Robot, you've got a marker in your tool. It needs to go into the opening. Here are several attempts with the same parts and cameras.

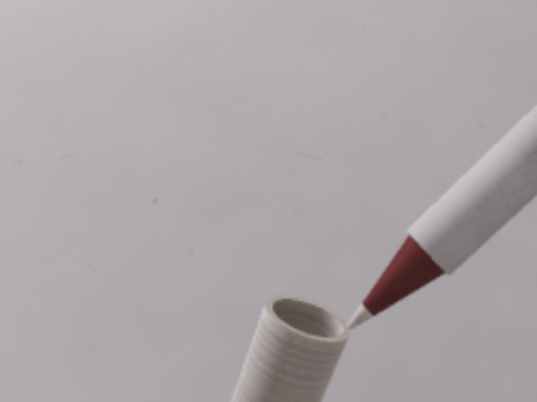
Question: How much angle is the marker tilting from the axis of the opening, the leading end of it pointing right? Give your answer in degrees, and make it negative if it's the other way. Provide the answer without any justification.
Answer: -24

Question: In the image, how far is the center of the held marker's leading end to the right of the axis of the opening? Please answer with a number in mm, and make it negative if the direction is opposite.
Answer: 8.2

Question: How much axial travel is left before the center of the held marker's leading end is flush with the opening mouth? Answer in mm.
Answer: 1.3 mm

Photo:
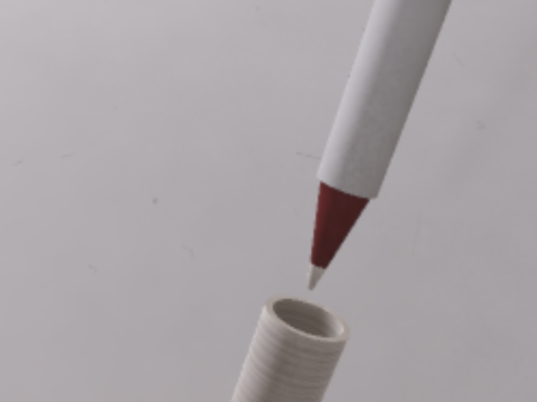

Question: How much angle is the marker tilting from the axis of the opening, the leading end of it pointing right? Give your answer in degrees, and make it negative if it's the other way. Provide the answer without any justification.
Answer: 1

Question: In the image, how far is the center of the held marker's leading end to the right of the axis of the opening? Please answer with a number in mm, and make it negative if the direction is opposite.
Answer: -1.6

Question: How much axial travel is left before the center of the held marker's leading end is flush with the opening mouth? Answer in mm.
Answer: 5.6 mm

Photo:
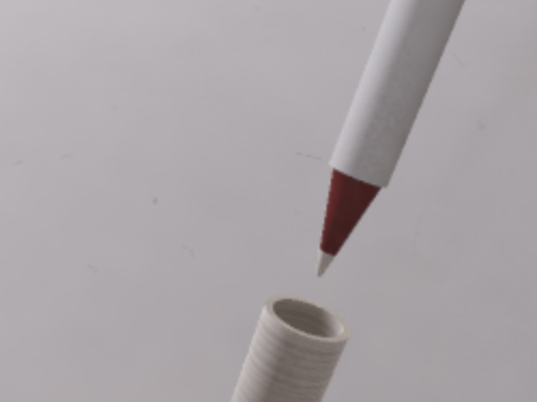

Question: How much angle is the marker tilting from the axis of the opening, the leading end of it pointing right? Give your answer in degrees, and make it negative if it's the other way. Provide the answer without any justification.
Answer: -1

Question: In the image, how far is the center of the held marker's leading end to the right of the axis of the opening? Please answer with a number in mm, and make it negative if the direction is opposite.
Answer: -1.0

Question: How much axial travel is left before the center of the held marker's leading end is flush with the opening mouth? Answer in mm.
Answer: 6.7 mm

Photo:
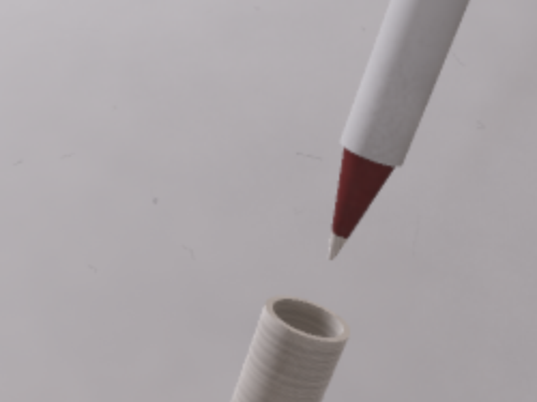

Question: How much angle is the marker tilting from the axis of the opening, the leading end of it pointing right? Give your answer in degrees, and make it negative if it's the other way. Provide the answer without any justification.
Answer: 0

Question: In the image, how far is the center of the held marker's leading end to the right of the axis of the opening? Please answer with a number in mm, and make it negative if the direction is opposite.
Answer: 0.0

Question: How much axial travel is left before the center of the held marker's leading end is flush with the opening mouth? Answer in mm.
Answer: 12.5 mm

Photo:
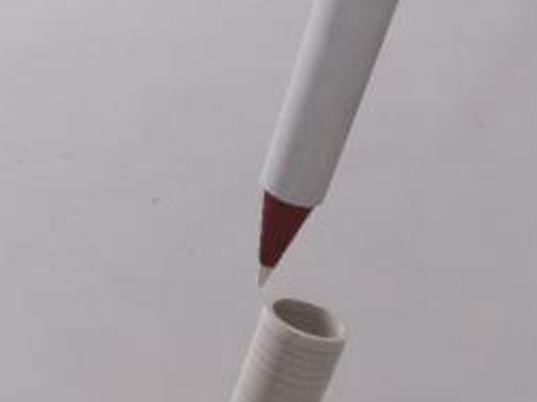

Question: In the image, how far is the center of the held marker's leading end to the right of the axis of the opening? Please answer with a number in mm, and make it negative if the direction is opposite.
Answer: -11.0

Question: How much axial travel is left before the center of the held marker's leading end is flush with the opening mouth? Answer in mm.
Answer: 4.0 mm

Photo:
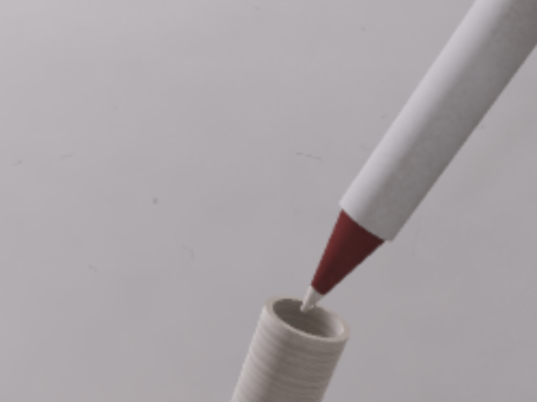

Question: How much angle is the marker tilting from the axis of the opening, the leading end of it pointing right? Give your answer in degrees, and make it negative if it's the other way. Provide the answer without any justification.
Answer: -14

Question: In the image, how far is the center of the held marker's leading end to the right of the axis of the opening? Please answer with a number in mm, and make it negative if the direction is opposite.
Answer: -1.4

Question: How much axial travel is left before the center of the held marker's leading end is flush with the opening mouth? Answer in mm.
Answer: 2.9 mm

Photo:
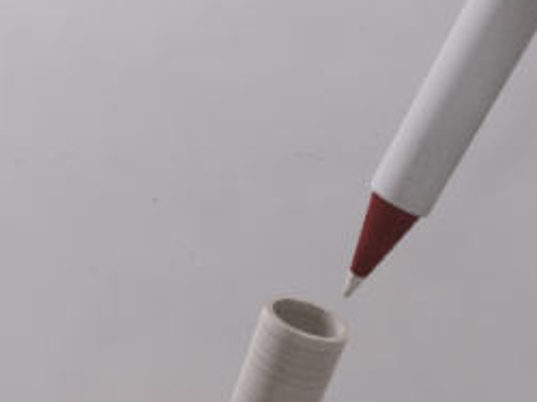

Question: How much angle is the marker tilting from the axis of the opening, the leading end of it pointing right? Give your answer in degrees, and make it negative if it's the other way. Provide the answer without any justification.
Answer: -7

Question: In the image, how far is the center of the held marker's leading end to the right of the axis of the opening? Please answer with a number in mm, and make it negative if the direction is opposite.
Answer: 5.2

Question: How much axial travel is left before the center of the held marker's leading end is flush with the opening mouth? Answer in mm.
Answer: 7.5 mm

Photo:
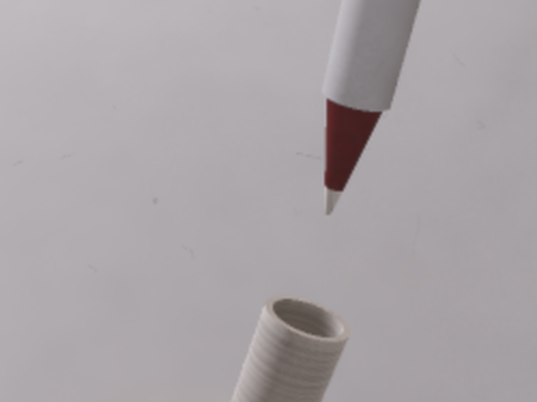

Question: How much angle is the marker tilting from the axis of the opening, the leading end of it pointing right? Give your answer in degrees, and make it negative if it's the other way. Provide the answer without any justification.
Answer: 6

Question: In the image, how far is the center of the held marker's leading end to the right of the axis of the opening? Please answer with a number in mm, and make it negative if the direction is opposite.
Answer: -3.5

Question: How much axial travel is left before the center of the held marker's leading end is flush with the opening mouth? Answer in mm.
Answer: 20.6 mm
